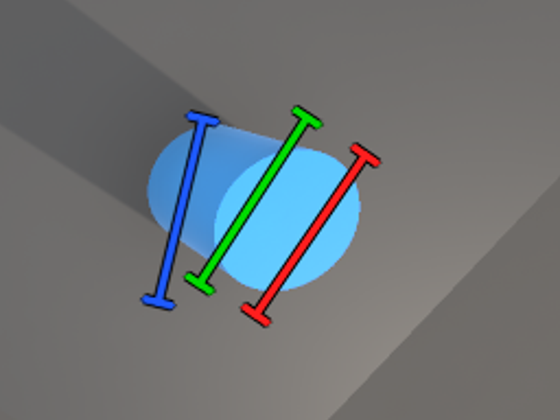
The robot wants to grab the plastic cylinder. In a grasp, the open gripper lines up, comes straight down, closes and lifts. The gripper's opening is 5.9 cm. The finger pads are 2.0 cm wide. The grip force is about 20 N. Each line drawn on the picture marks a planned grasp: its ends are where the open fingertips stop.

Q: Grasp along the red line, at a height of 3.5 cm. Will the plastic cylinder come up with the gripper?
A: No.
